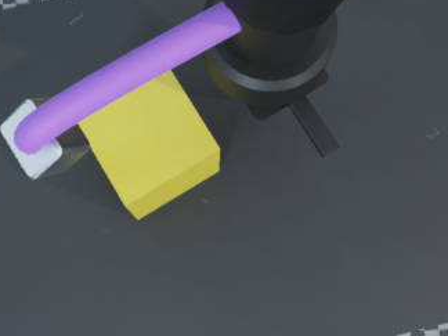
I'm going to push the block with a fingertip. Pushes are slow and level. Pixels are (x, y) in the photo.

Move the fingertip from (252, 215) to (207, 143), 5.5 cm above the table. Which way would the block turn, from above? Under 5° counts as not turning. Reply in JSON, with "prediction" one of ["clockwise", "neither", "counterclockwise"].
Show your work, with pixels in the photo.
In the photo, it goes mostly up.
The center of mass is at (150, 145). Projected to the push's height, it's at (147, 136).
The push's line passes right of the center of mass.
Pushing up, right of the center of mass, turns it counterclockwise.
Answer: {"prediction": "counterclockwise"}
